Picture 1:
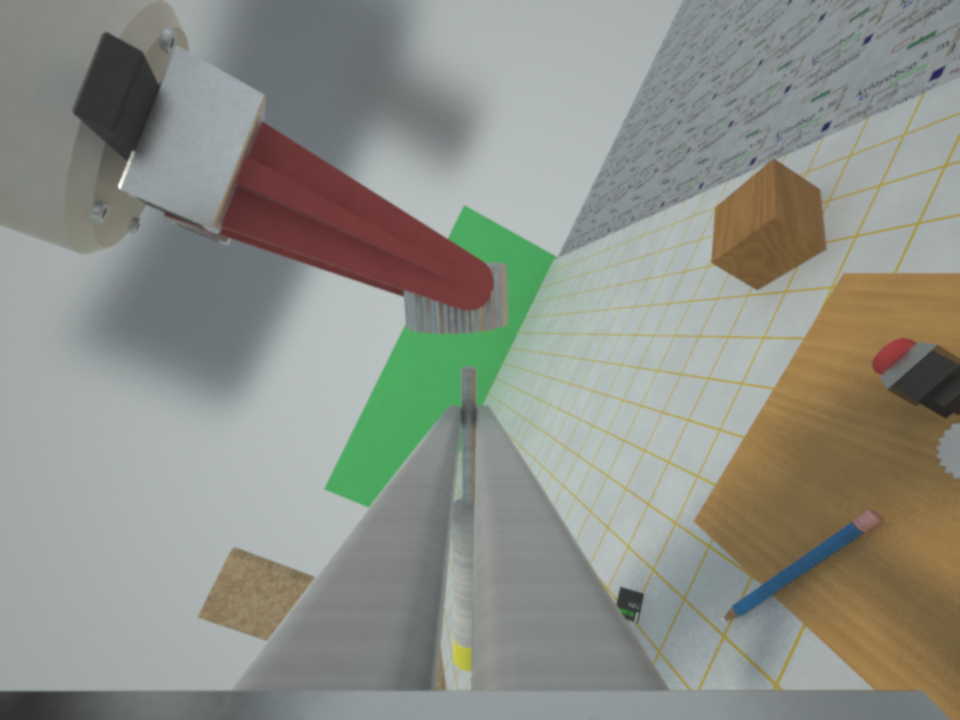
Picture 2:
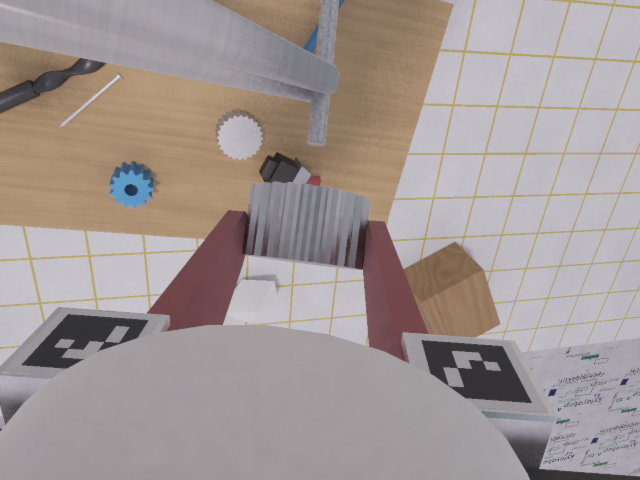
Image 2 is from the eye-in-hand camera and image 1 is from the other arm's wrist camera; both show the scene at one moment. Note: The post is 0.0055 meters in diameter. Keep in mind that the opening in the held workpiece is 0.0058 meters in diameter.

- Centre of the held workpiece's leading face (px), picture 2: [310, 195]
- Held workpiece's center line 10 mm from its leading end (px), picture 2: [306, 228]
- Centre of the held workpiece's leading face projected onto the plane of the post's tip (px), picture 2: [316, 141]
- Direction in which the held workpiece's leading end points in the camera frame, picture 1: [0.03, 0.97, 0.26]
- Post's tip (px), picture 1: [468, 367]
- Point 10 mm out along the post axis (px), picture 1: [468, 339]
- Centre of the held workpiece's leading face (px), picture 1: [457, 324]
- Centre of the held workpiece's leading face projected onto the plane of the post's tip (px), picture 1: [457, 368]
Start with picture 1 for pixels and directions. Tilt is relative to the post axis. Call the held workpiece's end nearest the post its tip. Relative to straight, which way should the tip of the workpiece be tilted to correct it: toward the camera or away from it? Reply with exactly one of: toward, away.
toward
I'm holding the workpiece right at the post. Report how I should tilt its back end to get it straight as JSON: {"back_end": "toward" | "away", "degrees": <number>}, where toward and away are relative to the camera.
{"back_end": "away", "degrees": 2.8}
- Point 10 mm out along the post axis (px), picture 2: [313, 177]
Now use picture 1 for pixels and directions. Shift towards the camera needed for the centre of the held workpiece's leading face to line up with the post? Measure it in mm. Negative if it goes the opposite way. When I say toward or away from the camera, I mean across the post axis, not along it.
-2
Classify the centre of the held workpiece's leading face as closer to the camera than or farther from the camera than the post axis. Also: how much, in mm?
2 mm closer
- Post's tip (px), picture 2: [316, 144]
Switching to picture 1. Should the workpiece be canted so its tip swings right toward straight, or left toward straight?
Left
